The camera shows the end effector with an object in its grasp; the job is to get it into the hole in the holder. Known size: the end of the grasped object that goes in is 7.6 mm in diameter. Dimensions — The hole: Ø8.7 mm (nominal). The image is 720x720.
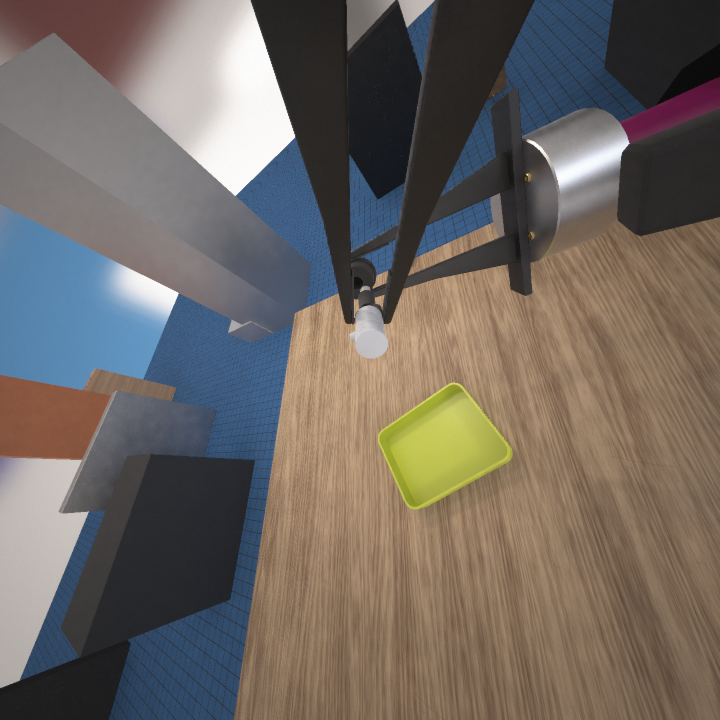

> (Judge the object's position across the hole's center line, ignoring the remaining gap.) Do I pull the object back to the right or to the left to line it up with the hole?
left

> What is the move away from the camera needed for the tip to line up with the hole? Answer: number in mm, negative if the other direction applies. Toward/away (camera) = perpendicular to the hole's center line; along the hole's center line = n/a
-3.3

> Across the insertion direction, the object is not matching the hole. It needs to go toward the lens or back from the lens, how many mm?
Toward the lens, 3.3 mm.

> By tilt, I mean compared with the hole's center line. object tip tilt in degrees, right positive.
-5

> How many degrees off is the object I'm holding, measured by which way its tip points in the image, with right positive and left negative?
-5°
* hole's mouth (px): (356, 283)
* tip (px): (365, 290)
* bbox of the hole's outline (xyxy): [350, 277, 363, 289]
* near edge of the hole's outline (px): (358, 277)
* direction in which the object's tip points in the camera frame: [-0.01, -0.52, 0.85]
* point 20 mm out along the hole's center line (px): (353, 292)
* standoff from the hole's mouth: 0.5 mm
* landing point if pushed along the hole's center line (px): (365, 290)
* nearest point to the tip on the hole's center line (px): (356, 283)
